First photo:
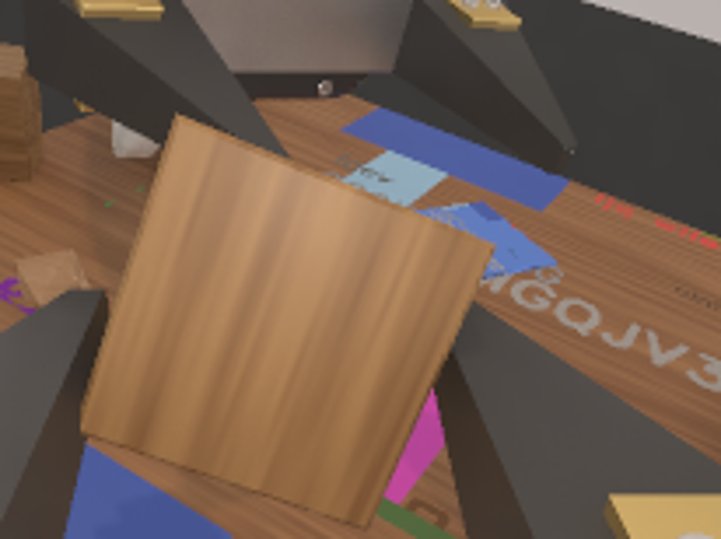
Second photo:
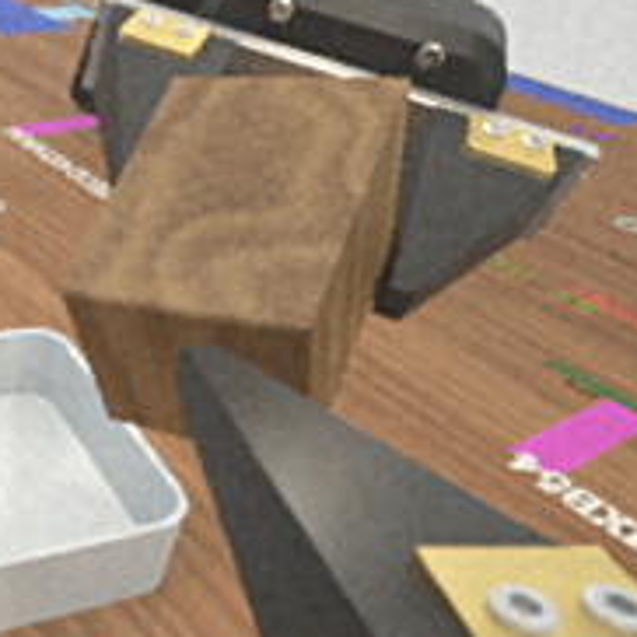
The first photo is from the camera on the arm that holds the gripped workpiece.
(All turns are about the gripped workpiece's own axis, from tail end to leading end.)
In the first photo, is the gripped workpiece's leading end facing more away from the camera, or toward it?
Away
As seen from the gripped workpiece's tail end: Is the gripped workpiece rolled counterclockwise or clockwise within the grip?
Clockwise
